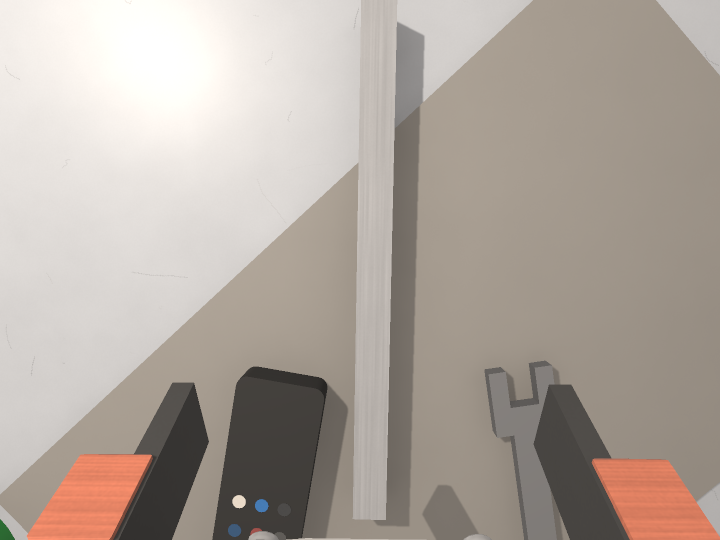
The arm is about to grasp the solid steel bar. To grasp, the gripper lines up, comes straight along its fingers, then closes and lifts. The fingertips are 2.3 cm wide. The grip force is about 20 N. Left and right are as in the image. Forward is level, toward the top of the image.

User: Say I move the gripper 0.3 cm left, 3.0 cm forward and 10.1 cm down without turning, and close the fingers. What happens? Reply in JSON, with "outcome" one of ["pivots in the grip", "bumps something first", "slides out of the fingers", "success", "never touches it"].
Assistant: {"outcome": "success"}

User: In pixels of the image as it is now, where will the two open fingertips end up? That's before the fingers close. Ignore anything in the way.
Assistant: (270, 274) and (458, 274)

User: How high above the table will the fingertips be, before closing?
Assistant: 2.1 cm

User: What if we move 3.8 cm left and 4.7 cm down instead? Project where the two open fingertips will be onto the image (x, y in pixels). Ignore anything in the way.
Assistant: (148, 362) and (391, 363)

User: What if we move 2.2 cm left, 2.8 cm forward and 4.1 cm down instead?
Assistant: (181, 291) and (437, 291)

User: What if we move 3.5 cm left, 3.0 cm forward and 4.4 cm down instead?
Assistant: (151, 287) and (401, 287)

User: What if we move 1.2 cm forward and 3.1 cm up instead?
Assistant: (146, 412) and (598, 415)

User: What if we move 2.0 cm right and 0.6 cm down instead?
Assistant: (278, 403) and (603, 406)

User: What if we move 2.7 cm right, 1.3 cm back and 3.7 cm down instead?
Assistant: (315, 406) and (575, 407)

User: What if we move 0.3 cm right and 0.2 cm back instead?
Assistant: (214, 418) and (551, 421)
